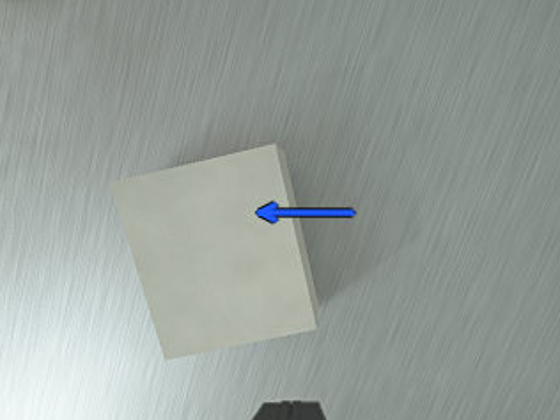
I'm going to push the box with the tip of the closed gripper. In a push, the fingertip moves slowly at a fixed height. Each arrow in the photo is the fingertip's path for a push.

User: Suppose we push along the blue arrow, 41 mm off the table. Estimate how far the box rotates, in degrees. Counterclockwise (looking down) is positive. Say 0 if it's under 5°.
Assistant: 12
